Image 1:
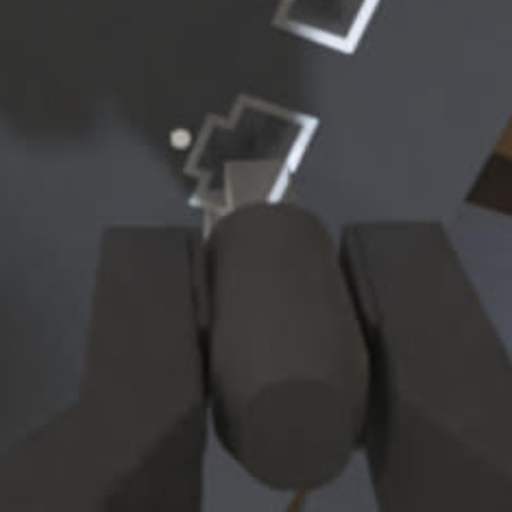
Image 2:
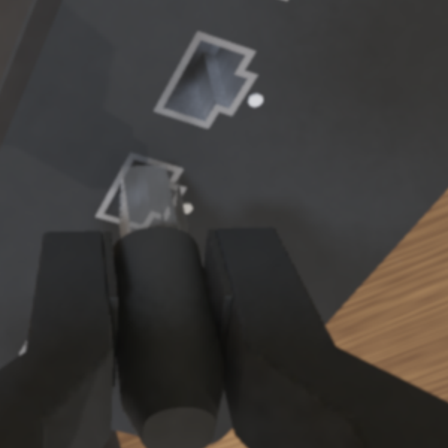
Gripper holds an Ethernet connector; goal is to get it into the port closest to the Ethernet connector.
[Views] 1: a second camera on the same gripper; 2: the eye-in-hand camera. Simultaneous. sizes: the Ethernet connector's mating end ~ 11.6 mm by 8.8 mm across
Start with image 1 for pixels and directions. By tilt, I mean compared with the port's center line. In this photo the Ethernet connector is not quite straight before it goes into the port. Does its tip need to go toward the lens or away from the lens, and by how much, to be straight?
Toward the lens, 3°
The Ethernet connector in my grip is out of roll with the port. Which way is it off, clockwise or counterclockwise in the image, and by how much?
Counterclockwise, by 22°.
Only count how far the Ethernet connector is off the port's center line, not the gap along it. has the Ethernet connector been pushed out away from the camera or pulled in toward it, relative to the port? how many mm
pushed out away from the camera, 3 mm
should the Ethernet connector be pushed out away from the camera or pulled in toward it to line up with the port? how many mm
pulled in toward the camera, 3 mm
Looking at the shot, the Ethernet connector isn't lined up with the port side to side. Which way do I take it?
Right
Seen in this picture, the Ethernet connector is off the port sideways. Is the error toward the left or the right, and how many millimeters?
Toward the left, 1 mm
